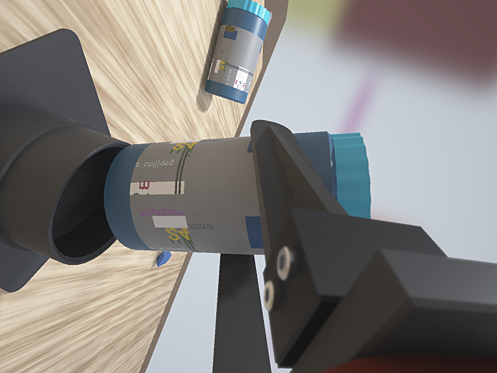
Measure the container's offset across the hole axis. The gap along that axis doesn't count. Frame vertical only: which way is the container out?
Toward the top

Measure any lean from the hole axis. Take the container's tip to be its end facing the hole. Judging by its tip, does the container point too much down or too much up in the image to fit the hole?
down

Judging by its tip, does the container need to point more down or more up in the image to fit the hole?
up

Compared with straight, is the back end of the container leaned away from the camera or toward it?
Toward the camera

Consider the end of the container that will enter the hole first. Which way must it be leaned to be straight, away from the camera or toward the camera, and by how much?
Toward the camera, 13°

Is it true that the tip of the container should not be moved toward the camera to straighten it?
No

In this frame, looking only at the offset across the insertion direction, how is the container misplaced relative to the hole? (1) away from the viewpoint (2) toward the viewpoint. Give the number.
1
